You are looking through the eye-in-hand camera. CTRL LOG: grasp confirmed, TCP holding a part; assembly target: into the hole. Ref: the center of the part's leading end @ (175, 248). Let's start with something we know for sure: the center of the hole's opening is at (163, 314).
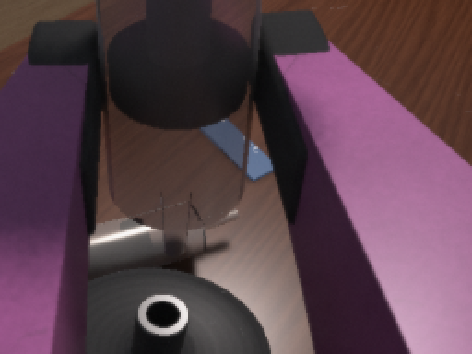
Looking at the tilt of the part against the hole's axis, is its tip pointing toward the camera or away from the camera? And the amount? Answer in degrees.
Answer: Toward, 1 degree
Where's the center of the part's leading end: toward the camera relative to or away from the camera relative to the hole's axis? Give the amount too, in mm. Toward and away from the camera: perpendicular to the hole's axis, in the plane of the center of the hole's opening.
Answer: Away, 3.3 mm
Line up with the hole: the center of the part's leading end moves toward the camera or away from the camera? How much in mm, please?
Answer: Toward, 3.3 mm
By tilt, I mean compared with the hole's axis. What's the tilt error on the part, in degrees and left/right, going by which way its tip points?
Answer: 5° right
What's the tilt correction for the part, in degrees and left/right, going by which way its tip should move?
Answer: 5° left
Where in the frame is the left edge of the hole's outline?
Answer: (146, 311)
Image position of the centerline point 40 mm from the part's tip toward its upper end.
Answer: (178, 72)
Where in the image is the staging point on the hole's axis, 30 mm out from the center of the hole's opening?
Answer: (180, 225)
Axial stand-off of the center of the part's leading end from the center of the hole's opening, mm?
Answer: 18.8 mm
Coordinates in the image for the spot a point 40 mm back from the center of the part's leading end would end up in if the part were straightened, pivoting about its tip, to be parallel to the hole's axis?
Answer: (203, 78)
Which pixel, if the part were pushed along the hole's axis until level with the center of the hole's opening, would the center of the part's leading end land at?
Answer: (165, 300)
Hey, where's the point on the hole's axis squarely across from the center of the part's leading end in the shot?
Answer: (173, 263)
